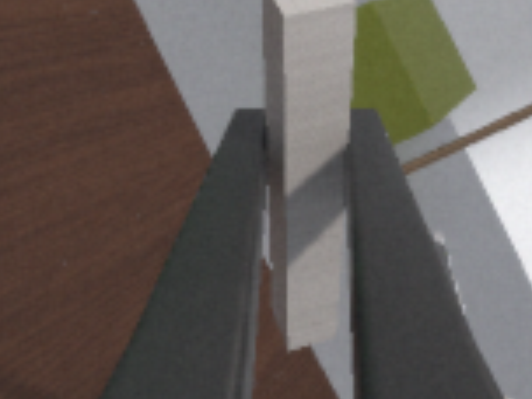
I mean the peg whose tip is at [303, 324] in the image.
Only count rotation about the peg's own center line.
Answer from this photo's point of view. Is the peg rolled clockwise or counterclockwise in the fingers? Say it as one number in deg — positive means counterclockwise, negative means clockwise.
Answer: 20

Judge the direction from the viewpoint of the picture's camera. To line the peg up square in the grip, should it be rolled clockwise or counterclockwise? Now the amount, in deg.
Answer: 20 degrees clockwise

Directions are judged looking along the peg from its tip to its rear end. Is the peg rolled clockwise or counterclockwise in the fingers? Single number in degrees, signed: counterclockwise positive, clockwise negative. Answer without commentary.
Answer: -20
